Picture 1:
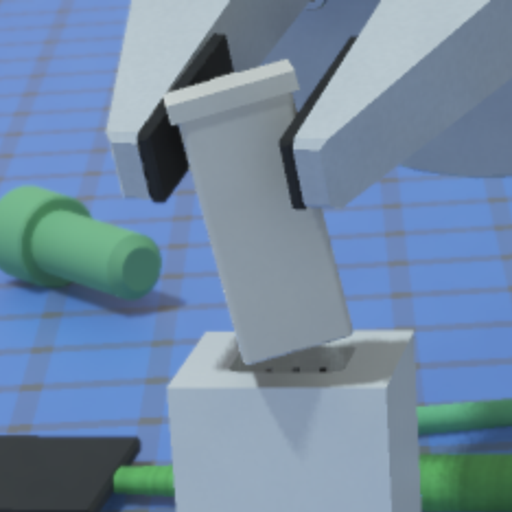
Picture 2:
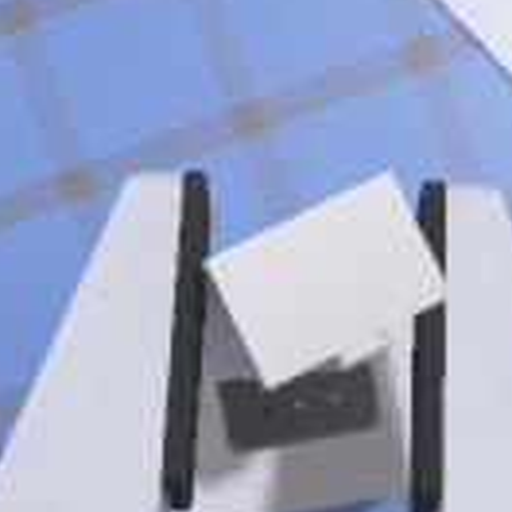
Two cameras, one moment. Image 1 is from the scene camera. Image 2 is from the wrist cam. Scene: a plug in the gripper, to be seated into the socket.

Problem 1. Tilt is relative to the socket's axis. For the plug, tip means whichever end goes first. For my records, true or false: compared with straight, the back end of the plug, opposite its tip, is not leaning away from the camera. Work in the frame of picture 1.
False

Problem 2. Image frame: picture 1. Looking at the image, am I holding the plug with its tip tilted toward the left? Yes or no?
No

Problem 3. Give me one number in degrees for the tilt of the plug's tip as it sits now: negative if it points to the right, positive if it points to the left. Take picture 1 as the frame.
-11.3°

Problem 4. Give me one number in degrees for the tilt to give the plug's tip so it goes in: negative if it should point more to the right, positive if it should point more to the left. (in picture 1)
+11.3°

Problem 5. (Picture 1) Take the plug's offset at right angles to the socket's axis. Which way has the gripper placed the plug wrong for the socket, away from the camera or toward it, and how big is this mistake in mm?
Toward the camera, 7 mm.

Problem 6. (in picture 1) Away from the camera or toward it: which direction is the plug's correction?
Away from the camera.
